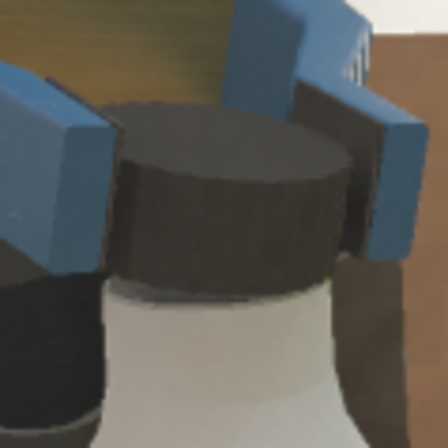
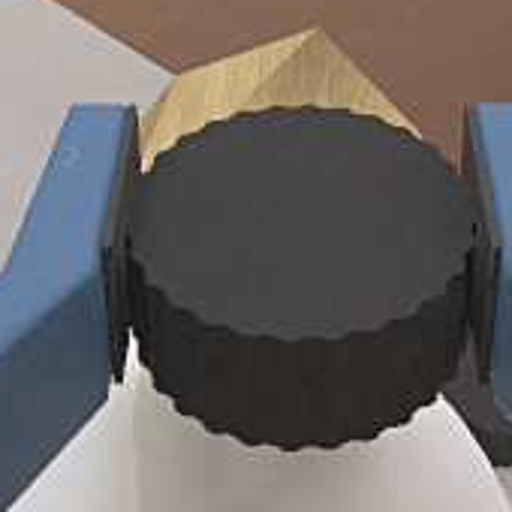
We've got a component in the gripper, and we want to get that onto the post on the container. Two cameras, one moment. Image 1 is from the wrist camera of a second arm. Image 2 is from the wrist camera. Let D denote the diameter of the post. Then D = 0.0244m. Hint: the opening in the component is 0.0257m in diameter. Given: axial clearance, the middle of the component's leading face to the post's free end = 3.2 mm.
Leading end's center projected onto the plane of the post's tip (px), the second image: [296, 334]
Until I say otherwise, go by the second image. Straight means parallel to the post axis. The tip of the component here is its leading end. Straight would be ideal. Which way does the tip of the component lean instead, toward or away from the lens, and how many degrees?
Toward the lens, 7.9°
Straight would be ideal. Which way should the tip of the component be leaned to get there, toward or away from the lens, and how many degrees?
Away from the lens, 7.9°
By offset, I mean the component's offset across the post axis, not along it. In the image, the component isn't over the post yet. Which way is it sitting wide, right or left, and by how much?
Right, 1.7 mm
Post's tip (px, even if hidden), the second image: [280, 319]
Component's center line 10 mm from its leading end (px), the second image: [300, 228]
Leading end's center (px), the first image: [196, 248]
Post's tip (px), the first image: [216, 277]
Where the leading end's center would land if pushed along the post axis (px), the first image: [197, 276]
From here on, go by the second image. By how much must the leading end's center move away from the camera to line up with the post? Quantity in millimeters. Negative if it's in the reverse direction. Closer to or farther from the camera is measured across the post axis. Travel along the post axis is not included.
1.2
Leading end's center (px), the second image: [300, 313]
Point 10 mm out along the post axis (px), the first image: [211, 186]
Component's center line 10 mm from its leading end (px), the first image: [208, 159]
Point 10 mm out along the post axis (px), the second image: [293, 251]
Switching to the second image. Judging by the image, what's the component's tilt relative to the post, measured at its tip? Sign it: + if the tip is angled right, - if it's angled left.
8.4°
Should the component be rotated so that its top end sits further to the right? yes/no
yes
